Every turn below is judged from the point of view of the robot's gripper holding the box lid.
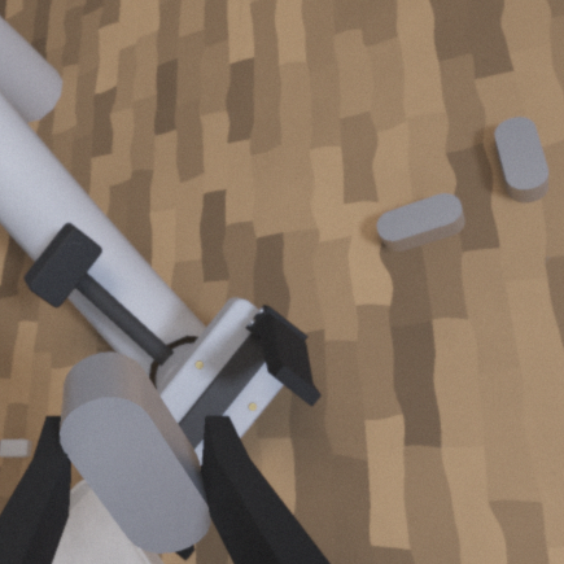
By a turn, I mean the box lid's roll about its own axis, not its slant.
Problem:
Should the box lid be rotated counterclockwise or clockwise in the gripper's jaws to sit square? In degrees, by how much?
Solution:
29° clockwise
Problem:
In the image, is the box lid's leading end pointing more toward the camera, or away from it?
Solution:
Away
